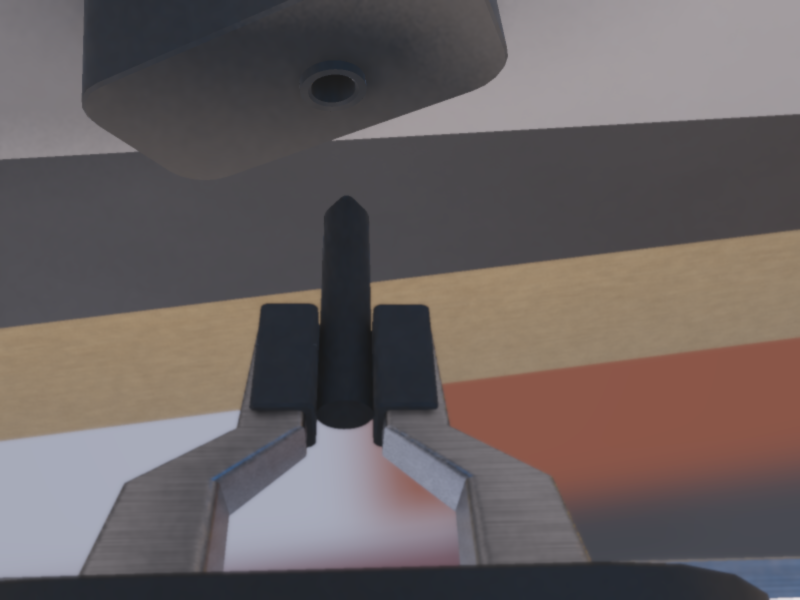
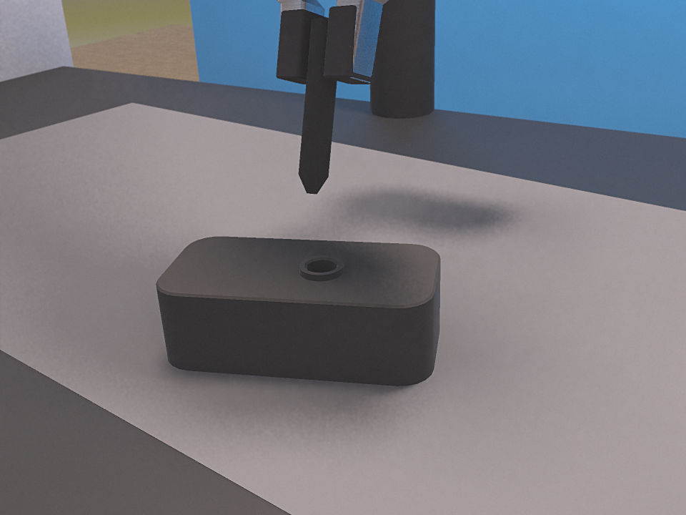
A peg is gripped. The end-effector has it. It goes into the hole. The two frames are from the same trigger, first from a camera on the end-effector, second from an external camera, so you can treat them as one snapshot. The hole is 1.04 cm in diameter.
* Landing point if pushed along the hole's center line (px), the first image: (334, 99)
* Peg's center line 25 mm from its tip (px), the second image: (318, 115)
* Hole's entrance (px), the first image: (333, 91)

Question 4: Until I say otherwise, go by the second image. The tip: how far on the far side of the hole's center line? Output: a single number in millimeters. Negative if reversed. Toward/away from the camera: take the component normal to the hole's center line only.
-2.5

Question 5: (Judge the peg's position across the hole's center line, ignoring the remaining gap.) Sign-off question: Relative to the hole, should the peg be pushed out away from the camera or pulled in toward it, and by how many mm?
Out away from the camera, 2.5 mm

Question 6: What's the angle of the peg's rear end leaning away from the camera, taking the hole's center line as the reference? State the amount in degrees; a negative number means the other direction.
19.7
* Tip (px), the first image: (346, 201)
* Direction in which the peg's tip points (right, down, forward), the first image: [-0.05, -0.77, 0.64]

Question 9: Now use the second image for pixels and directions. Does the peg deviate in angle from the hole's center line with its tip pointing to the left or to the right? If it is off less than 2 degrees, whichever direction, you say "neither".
Left

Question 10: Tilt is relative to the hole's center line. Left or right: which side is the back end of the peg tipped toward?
Right
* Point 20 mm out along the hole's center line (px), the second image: (318, 210)
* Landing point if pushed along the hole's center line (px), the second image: (316, 268)
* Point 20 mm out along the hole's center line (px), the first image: (342, 167)
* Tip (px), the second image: (311, 193)
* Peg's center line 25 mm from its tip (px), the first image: (346, 285)
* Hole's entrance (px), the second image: (321, 264)

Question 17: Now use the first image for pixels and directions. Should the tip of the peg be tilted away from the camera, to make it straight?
No
